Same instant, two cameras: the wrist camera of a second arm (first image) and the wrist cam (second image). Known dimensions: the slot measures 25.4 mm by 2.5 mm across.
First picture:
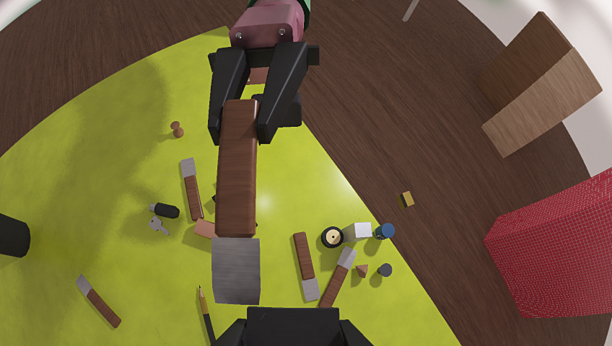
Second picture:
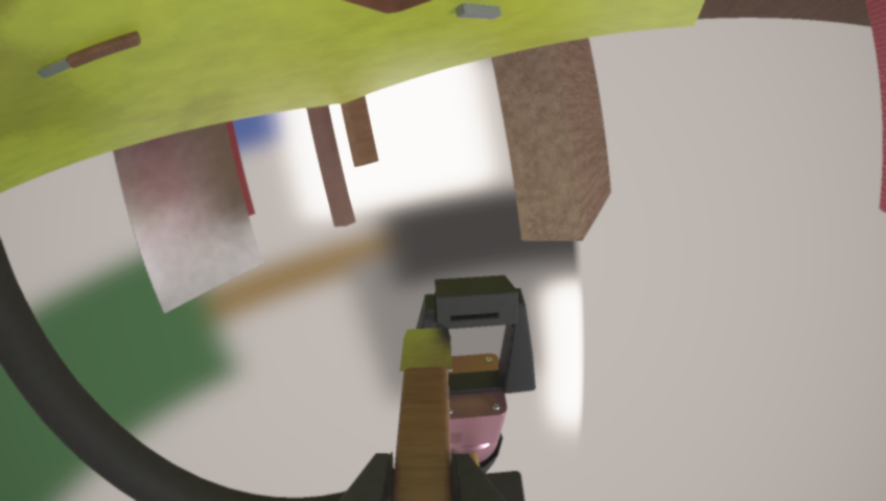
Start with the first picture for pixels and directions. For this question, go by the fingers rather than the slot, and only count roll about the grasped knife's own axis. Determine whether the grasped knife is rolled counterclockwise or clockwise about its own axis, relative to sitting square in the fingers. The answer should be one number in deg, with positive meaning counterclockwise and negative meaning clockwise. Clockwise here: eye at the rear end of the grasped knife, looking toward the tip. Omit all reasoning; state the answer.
5
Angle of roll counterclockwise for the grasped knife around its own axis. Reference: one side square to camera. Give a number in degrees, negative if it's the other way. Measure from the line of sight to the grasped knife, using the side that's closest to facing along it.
-13
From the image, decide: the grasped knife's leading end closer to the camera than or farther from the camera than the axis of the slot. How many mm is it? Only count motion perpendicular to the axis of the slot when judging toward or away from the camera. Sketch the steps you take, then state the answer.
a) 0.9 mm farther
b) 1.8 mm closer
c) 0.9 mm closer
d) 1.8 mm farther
The first picture: tip at (236, 304), slot at (289, 308)
The second picture: tip at (427, 328), slot at (474, 316)
Let g be the gap along the axis, d the offset away from the first picture's camera, and s the offset to the right in the first picture
s ≈ -25.4 mm
In the first picture it looks 0.5 mm out along the axis: 1.0 g + 0.02 d = 0.5
In the second picture it looks -1.7 mm out along the axis: 0.37 g - 0.92 d + 0.14 s = -1.7
Solving: g = 0.5 mm, d = -1.8 mm
So: b
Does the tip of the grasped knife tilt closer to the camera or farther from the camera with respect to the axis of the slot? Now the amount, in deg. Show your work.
If it were straight, the grasped knife would be seen about 89° from end-on
It's seen about 76° from end-on
Its rear end leans 89 - 76 = 13° closer to the camera, so its tip points farther from the camera
So: 13 degrees farther
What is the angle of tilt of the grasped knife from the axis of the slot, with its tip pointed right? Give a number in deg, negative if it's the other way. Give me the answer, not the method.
3
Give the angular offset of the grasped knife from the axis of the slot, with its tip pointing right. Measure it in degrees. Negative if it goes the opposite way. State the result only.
3
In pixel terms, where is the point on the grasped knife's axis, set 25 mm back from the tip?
(235, 254)
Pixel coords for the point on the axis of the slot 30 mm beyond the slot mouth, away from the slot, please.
(289, 250)
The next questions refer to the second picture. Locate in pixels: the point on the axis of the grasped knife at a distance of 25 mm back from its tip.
(426, 360)
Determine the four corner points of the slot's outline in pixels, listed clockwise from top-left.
(450, 316), (498, 312), (498, 317), (450, 320)
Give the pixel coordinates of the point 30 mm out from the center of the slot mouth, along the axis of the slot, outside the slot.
(482, 340)
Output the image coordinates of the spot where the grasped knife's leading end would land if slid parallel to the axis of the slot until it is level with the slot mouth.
(427, 328)
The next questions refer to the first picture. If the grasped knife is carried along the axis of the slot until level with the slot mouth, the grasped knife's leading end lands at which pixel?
(236, 305)
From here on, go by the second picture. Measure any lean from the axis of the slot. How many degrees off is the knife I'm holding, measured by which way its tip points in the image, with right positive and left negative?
3°
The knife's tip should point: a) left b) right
a
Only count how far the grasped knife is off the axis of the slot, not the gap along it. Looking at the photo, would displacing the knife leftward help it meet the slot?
No
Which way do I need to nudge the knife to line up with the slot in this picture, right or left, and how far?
Right, 25.4 mm
